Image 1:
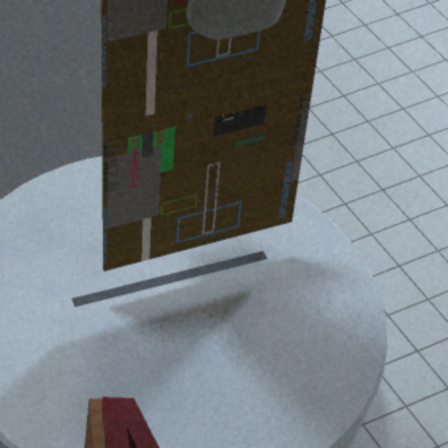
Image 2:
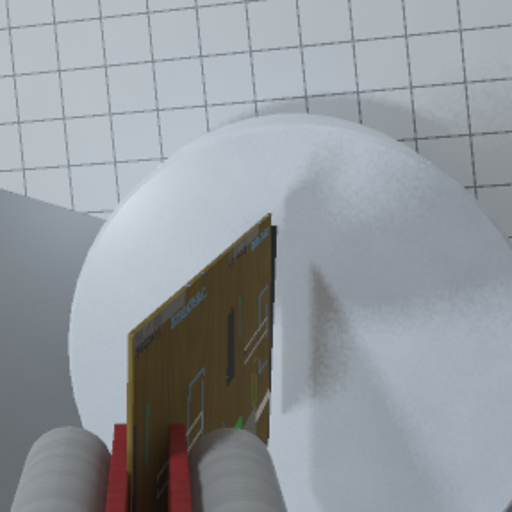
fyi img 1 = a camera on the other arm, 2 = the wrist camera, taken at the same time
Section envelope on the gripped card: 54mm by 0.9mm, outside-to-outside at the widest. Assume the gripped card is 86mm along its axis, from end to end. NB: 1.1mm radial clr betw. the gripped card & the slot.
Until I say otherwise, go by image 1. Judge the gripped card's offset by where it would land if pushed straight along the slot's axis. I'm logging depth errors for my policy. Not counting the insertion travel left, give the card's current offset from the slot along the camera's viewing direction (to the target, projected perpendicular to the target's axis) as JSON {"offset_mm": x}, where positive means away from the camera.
{"offset_mm": 3}
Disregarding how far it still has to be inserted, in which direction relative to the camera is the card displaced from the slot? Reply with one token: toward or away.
away
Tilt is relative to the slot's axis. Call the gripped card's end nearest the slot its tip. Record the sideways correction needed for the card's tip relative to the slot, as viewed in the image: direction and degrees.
Left, 5°
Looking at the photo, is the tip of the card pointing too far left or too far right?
It's pointing too far right.
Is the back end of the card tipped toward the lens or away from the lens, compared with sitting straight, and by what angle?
Away from the lens, 9°
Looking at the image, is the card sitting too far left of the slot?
No
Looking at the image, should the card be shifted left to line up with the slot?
Yes
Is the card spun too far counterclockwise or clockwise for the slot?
Counterclockwise
